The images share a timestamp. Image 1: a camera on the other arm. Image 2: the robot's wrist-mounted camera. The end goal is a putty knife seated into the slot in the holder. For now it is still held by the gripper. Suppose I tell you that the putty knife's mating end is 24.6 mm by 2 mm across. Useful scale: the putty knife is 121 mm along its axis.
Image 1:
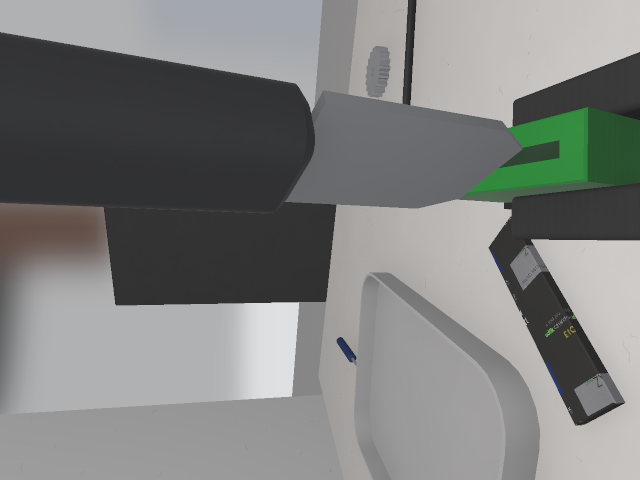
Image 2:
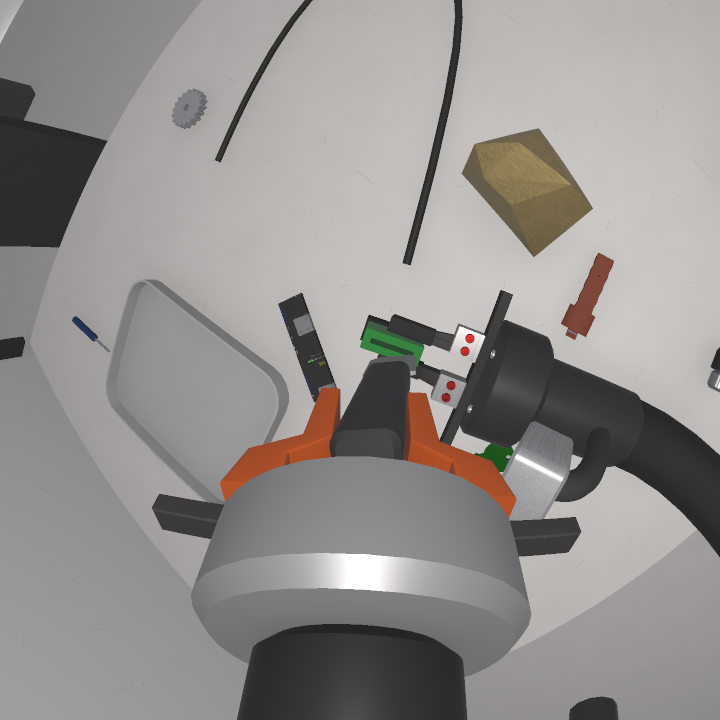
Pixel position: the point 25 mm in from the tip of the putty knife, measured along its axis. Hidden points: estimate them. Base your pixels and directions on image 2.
(391, 368)

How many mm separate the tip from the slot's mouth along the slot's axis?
6 mm

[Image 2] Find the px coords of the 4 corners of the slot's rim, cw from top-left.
(371, 337), (414, 352), (412, 357), (369, 342)

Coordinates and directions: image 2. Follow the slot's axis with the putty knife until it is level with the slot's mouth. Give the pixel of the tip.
(394, 354)

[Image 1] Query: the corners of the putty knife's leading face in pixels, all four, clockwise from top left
(458, 194), (520, 144), (522, 149), (459, 198)

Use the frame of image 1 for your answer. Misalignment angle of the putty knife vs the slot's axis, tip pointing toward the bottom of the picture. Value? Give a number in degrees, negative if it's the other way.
0

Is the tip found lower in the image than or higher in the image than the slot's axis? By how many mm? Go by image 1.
3 mm lower

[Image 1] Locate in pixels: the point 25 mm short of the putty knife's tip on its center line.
(372, 162)

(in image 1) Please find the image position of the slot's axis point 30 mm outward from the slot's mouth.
(371, 144)

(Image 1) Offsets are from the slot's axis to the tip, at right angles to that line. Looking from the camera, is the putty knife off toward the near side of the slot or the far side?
Near side

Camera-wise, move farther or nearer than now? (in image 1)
Farther

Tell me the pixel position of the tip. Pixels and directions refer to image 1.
(487, 173)

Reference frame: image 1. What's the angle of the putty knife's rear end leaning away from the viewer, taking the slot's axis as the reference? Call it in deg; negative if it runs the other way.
+4

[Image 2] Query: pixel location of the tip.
(394, 356)

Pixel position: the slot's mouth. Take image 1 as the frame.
(496, 160)

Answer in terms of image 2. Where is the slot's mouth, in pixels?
(392, 347)

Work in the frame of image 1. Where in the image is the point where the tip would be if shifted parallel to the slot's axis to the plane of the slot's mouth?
(507, 176)

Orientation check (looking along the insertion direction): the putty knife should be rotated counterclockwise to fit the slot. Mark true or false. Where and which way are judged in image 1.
False

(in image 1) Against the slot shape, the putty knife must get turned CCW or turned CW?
CW

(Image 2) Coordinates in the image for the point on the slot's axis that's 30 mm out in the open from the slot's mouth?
(391, 361)

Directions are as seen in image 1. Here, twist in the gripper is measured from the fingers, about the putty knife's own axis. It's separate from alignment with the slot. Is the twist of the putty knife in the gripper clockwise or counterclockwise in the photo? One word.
counterclockwise

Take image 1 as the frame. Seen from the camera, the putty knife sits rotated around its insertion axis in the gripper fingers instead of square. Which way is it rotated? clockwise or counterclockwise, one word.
counterclockwise
